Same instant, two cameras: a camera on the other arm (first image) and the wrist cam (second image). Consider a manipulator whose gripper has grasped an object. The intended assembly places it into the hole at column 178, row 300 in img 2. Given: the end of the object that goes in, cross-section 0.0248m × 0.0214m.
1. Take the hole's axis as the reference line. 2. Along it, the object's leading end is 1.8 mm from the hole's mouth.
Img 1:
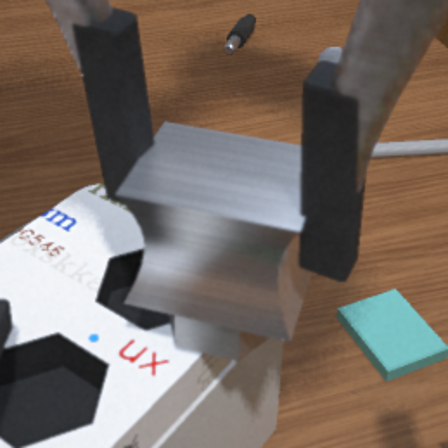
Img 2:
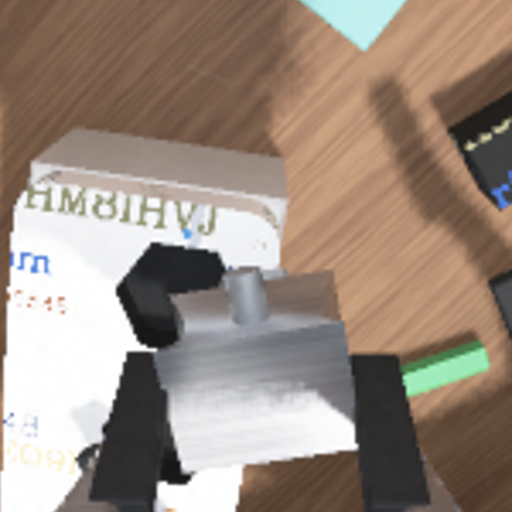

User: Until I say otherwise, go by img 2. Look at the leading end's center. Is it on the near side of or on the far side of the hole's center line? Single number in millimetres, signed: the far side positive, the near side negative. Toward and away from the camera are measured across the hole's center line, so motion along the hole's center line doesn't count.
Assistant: 1
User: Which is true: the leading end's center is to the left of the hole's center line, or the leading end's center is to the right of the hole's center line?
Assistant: Right
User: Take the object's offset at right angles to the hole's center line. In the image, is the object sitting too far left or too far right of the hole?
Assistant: Right
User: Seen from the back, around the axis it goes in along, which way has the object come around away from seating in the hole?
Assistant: Counterclockwise
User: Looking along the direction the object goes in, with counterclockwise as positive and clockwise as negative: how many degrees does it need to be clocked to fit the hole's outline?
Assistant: -19°
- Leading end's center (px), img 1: [223, 316]
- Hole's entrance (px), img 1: [156, 283]
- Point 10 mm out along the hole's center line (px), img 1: [155, 247]
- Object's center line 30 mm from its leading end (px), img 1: [225, 194]
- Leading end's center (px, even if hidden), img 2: [262, 319]
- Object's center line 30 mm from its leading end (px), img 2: [260, 387]
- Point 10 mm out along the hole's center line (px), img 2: [172, 319]
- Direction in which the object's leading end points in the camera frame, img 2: [0.04, -0.26, 0.96]
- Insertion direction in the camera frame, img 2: [0.03, -0.26, 0.96]
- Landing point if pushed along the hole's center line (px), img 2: [262, 315]
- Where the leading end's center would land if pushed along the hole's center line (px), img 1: [223, 322]
